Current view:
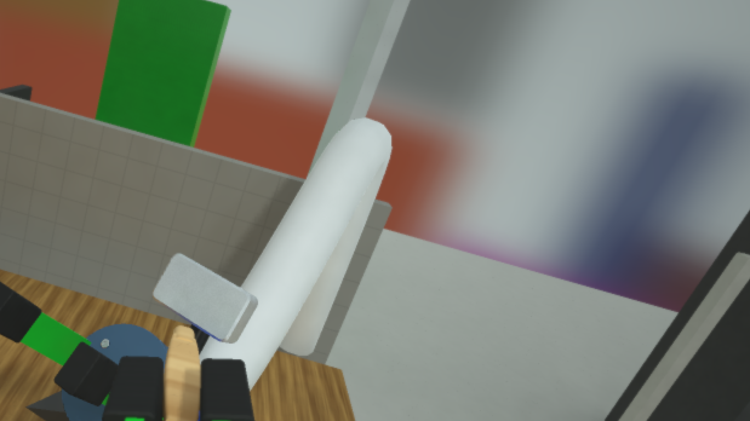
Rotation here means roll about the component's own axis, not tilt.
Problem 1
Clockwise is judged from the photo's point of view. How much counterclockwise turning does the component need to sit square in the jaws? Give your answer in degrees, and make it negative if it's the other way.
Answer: +15
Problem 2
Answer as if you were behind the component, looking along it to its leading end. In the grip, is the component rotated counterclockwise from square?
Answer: No
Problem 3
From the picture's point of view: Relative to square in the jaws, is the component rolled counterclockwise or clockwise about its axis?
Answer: Clockwise
